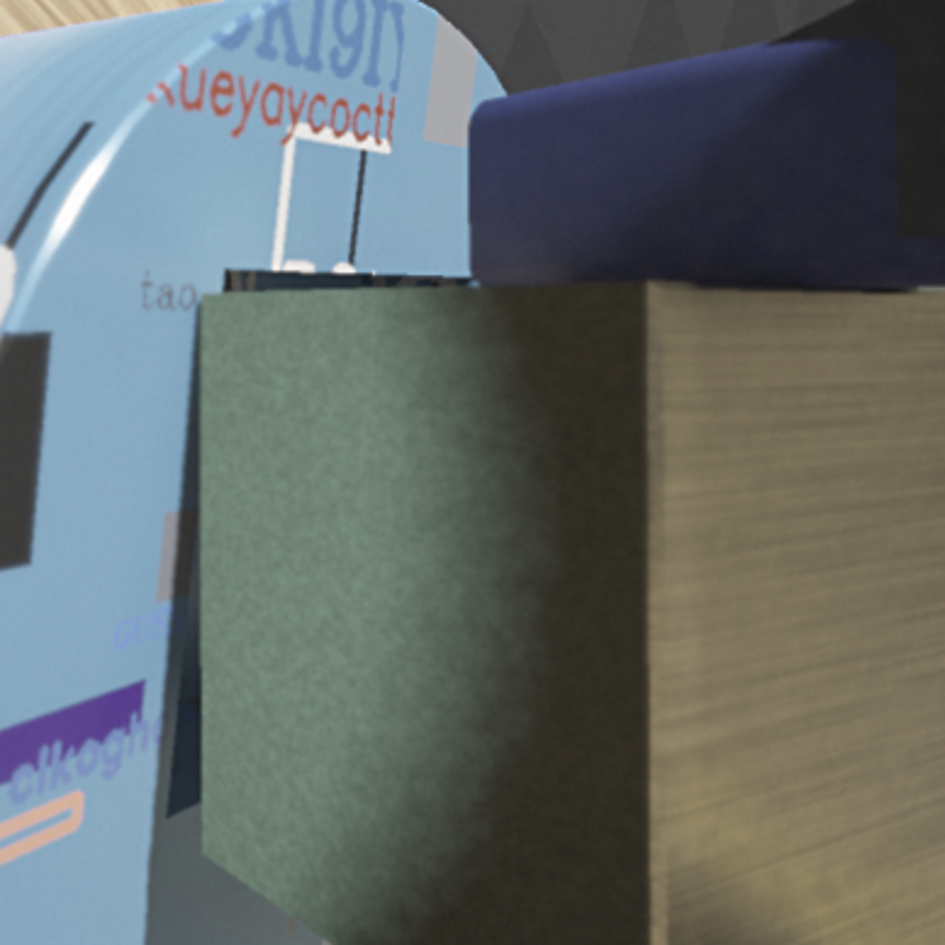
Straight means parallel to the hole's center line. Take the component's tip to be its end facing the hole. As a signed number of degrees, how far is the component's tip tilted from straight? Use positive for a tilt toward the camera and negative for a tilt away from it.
-15°

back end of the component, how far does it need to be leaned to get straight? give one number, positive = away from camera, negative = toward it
+15°

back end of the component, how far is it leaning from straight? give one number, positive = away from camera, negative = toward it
-15°

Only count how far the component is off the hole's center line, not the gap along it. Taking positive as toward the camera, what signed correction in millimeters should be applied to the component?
-4.4 mm

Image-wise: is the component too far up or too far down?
Too far down

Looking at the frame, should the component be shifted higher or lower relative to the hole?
Higher

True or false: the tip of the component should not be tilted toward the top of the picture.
False

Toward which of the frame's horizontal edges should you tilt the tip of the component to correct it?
Toward the top edge

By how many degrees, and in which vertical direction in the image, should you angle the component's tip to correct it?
3° up
